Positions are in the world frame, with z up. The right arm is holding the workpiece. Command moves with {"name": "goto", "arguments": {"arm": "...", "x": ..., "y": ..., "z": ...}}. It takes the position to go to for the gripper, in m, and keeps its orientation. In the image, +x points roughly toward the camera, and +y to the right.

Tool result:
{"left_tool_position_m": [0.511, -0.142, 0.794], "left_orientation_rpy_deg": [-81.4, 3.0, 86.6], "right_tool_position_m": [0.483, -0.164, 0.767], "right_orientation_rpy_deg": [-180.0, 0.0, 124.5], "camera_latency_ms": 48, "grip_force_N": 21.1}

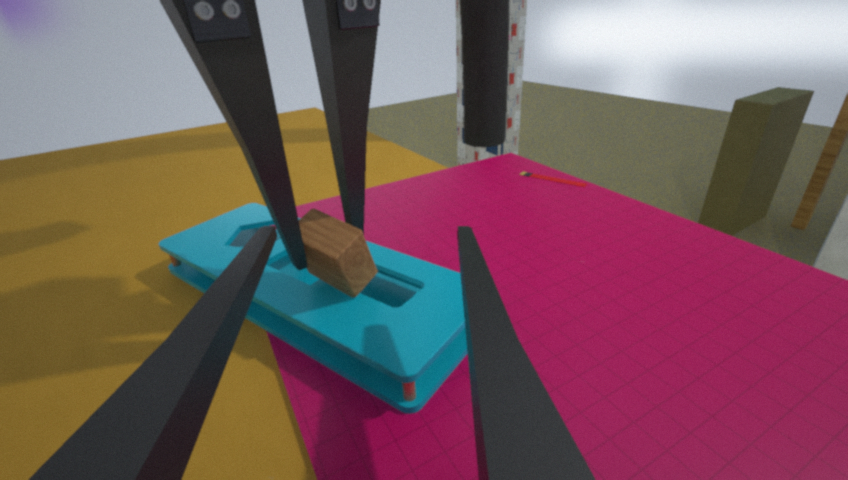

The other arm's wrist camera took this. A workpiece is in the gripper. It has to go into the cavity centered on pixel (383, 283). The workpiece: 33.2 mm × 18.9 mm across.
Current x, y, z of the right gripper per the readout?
[0.483, -0.164, 0.767]
